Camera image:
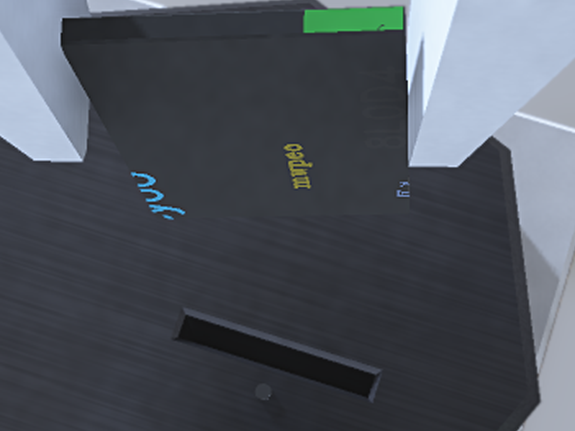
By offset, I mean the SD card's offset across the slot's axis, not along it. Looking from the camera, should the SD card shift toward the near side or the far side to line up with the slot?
Near side

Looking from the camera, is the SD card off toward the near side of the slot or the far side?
Far side

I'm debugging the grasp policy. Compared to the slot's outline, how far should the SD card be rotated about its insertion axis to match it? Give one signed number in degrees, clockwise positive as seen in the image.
17°

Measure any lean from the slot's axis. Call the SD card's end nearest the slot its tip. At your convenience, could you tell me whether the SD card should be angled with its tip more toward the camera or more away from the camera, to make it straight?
Away

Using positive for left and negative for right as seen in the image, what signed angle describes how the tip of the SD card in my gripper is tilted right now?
-5°

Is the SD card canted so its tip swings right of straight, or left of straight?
Right

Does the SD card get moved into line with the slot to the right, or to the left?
left

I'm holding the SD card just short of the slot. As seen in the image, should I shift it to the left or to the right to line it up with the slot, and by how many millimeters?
To the left, 1.8 mm

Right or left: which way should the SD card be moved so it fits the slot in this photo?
left
